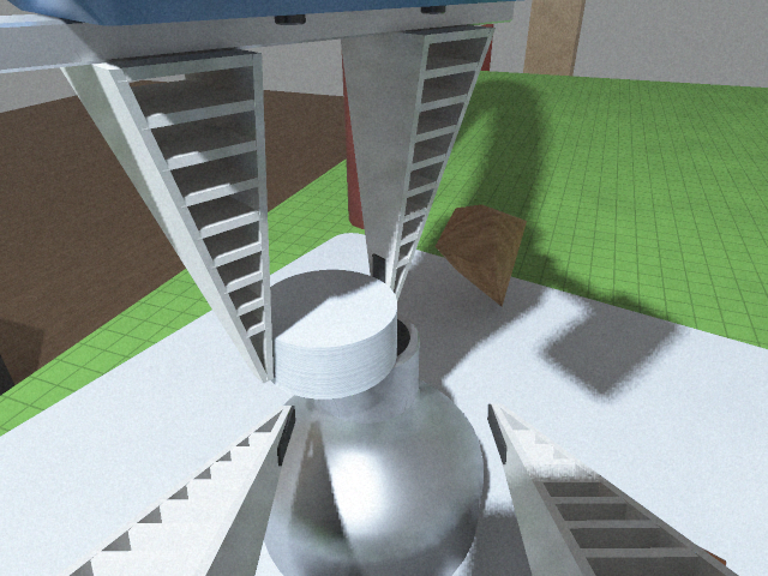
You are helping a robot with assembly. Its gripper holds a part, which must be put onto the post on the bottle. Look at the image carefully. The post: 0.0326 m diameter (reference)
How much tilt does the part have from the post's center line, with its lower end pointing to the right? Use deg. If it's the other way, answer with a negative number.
0
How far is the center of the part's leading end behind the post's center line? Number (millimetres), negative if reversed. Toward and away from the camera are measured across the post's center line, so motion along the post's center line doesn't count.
-8
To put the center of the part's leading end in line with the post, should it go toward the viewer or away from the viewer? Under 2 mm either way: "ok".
Away
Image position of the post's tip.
(365, 336)
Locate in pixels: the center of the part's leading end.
(329, 353)
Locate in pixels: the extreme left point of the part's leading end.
(262, 356)
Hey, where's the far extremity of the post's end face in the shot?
(363, 307)
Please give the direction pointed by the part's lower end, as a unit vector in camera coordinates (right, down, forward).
[0.00, 0.86, 0.52]
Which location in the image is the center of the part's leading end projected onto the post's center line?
(365, 335)
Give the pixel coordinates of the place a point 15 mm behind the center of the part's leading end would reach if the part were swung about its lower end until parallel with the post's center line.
(326, 309)
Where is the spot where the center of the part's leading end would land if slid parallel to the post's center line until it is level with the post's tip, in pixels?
(329, 353)
